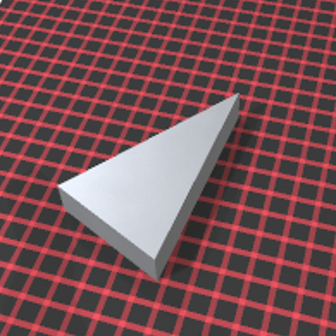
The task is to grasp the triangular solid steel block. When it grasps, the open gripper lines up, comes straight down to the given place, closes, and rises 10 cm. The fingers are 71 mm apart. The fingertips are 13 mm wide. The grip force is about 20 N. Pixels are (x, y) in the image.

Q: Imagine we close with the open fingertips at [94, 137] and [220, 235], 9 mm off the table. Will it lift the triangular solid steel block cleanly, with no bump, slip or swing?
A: Yes
